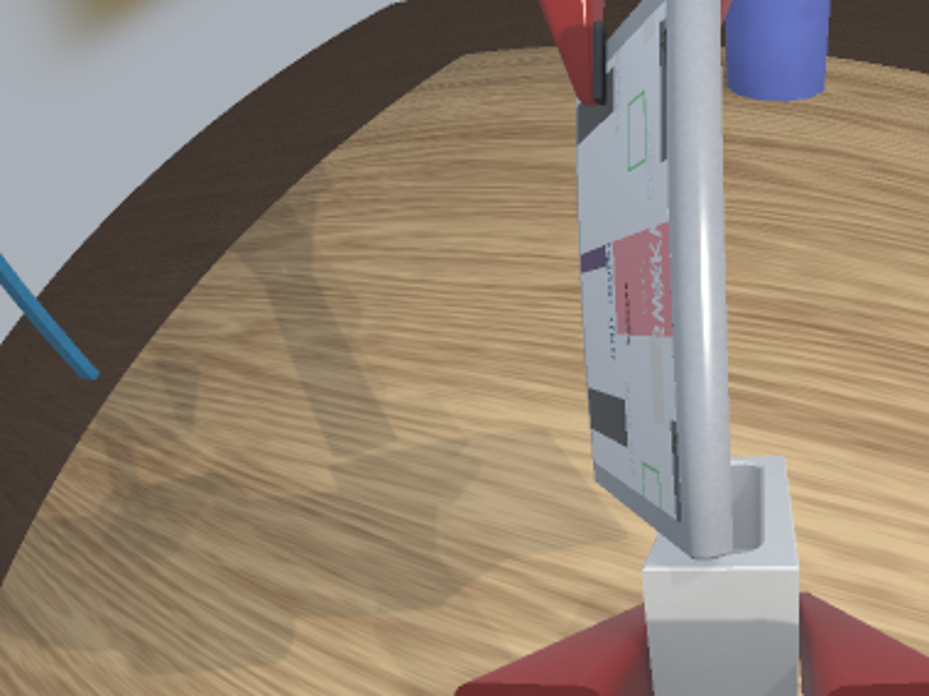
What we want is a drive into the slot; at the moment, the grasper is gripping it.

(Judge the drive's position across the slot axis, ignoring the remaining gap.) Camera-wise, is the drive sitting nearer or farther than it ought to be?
nearer
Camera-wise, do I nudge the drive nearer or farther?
farther
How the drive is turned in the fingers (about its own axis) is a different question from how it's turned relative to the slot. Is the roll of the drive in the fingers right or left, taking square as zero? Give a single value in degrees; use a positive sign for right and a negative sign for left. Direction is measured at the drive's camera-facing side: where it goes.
29.9
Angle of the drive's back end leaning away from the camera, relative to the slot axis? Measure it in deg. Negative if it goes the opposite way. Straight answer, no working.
0.2
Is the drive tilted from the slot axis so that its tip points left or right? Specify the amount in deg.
0.0°
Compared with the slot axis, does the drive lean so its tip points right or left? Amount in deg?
0.0°
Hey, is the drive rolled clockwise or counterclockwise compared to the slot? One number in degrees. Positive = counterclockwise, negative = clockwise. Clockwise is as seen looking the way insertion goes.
29.9
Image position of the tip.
(651, 511)
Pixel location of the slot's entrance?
(730, 497)
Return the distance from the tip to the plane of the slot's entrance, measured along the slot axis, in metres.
0.002 m
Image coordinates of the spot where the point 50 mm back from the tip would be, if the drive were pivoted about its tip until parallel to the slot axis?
(636, 218)
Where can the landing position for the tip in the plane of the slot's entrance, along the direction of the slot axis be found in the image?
(652, 522)
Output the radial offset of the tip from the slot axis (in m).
0.019 m
